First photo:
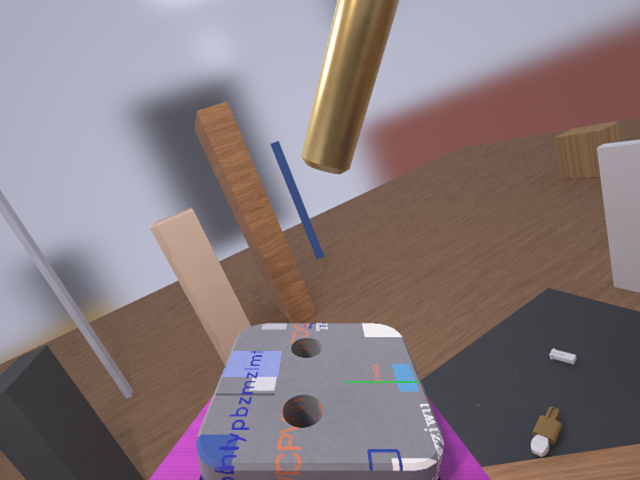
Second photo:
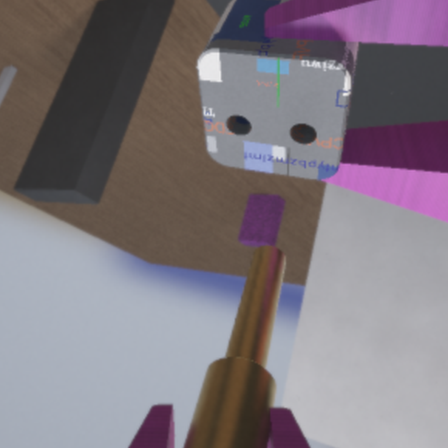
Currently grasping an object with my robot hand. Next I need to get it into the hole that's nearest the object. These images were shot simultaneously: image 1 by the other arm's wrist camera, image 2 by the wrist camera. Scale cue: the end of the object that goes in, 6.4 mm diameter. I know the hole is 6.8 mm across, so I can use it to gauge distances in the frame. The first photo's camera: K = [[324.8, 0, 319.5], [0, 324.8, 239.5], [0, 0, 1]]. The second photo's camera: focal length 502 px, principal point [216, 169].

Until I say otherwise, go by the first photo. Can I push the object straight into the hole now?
No. Tilt the object's tail end 14.7° to the left and 3.7° further from the camera, pivoting on its tip. Shift the object 3.4 mm to the left. Then push it straight in.
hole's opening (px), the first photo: [302, 410]
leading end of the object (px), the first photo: [323, 168]
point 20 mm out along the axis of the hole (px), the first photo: [300, 305]
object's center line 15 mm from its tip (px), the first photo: [358, 37]
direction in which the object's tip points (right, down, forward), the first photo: [-0.25, 0.90, 0.36]
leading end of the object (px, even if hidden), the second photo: [269, 255]
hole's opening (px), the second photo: [303, 134]
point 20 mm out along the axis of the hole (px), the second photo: [288, 192]
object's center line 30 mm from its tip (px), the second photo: [238, 391]
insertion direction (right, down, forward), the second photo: [0.28, -0.70, 0.66]
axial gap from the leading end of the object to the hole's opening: 39.9 mm
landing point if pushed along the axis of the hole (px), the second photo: [304, 123]
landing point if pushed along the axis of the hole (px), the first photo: [322, 410]
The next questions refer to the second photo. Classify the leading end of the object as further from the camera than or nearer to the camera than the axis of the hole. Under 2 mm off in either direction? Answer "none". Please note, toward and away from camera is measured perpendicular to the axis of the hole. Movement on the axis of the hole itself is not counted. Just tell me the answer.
nearer
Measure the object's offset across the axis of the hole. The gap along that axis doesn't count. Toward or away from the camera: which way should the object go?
Away from the camera
